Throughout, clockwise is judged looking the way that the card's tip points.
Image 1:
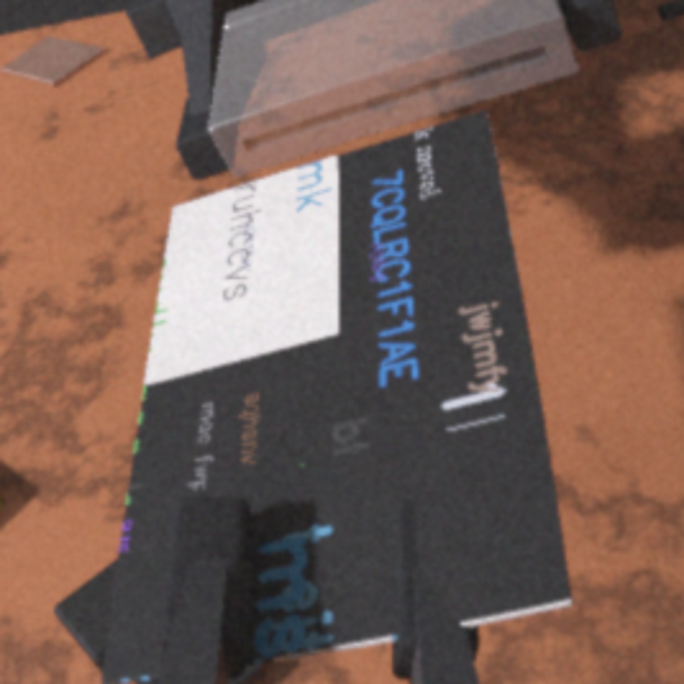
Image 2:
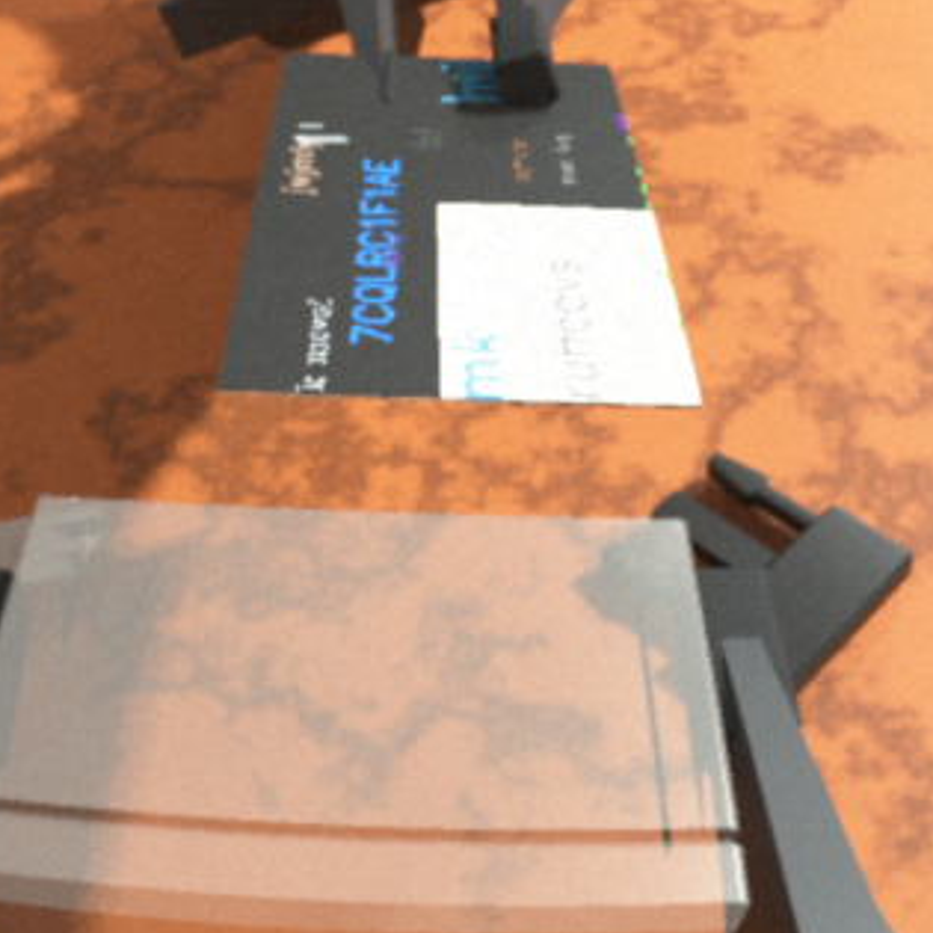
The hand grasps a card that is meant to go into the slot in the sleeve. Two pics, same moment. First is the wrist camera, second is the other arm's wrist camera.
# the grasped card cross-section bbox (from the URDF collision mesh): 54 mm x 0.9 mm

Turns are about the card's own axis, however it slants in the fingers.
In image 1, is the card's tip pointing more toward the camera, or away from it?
Away
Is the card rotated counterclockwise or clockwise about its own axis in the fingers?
Counterclockwise
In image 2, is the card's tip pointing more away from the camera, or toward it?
Toward
